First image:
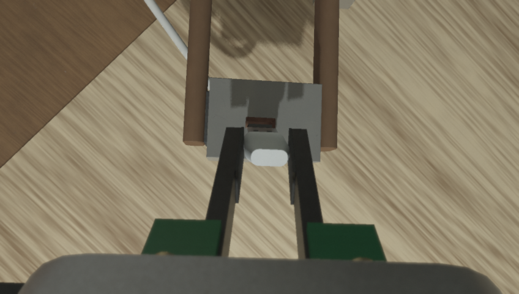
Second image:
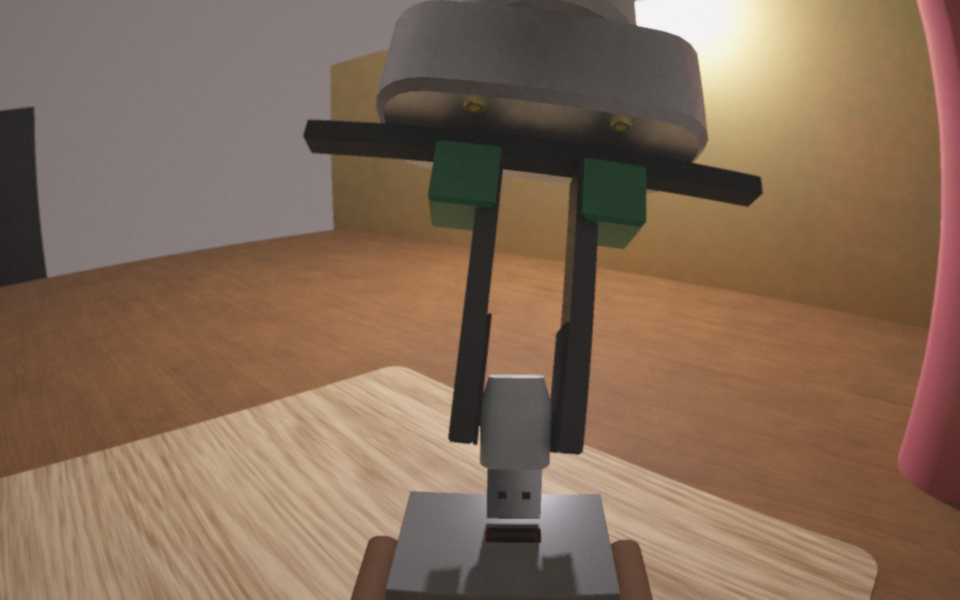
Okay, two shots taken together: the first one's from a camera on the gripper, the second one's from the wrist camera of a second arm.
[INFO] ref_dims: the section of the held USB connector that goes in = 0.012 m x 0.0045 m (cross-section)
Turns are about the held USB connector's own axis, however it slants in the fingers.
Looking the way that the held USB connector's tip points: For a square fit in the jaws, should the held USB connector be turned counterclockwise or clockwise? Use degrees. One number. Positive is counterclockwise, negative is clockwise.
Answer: 3
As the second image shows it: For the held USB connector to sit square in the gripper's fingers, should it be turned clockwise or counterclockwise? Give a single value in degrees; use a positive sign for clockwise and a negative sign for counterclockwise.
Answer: -3
